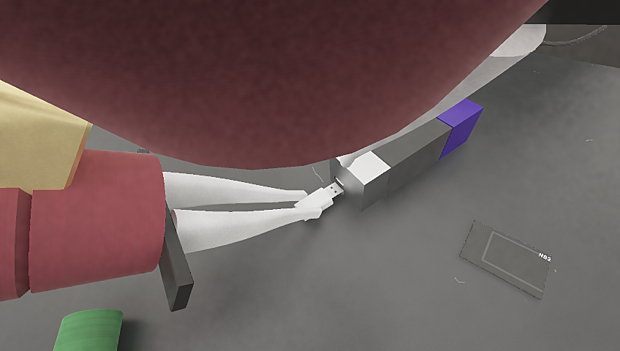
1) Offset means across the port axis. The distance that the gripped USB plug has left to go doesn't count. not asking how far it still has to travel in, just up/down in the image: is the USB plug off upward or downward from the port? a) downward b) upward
a
